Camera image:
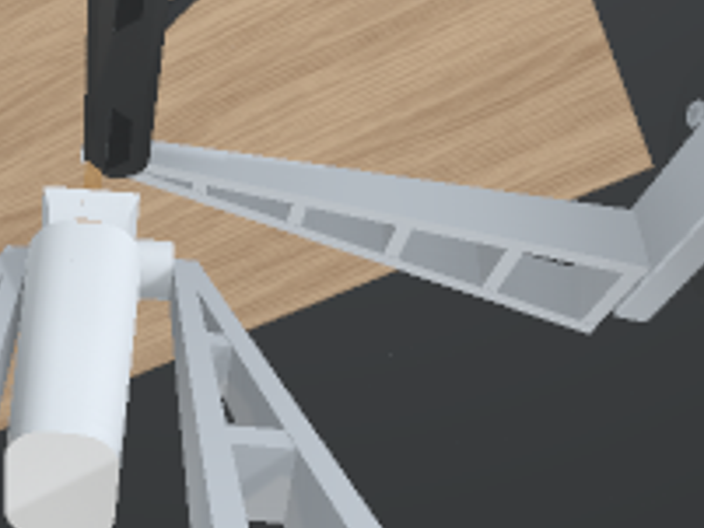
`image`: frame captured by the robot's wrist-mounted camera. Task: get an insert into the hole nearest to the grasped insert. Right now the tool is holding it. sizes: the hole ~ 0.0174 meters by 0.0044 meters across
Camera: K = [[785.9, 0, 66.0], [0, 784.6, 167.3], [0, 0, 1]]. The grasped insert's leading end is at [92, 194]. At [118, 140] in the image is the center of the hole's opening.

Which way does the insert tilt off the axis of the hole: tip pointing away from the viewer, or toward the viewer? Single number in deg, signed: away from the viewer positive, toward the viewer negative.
20
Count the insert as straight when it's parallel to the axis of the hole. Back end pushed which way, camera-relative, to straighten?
Away from the camera.
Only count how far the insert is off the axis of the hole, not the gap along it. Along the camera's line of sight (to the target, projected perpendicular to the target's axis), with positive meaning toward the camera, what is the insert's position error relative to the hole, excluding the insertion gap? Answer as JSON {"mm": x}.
{"mm": -3}
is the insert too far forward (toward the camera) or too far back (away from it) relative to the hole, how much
too far back, 3 mm
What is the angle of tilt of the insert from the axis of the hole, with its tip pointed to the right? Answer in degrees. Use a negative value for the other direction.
-1
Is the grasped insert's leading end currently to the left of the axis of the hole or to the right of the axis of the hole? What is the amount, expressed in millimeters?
Left, 3 mm
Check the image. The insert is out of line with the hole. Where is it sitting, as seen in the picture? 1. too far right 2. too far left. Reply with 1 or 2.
2
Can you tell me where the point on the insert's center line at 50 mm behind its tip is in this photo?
[70, 400]
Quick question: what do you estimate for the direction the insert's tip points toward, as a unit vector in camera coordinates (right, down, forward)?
[0.08, -0.47, 0.88]
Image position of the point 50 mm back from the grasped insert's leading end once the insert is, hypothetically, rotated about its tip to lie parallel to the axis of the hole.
[50, 475]
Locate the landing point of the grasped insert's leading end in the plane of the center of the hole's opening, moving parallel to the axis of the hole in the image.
[99, 150]
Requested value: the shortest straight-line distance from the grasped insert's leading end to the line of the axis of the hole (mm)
5 mm
